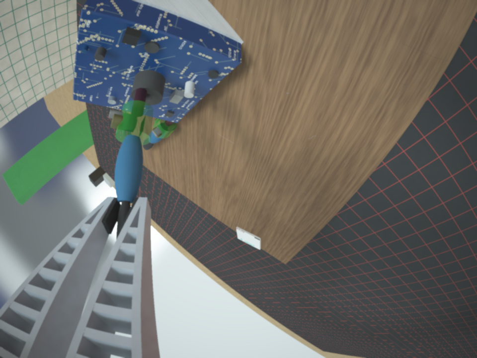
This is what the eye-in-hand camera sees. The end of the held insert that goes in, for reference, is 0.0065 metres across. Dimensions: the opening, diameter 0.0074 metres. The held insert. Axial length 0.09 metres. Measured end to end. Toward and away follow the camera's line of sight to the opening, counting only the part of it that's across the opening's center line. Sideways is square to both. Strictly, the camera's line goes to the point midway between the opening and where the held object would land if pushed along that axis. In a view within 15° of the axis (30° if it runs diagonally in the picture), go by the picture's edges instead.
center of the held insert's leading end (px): (141, 91)
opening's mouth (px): (146, 97)
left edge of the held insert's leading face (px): (135, 90)
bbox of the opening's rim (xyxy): [140, 93, 152, 100]
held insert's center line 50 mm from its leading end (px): (127, 178)
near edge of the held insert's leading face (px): (142, 87)
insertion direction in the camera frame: [0.00, -0.97, 0.24]
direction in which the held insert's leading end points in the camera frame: [-0.02, -0.96, 0.28]
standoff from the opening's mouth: 1.7 mm
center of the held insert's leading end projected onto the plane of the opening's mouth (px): (142, 88)
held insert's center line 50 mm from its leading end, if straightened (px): (127, 179)

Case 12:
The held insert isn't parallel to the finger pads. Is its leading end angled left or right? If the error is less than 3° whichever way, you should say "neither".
neither

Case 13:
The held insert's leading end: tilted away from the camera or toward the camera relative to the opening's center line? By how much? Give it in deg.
away, 3°

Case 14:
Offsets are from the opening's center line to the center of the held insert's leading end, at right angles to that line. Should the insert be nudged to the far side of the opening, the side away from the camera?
Yes
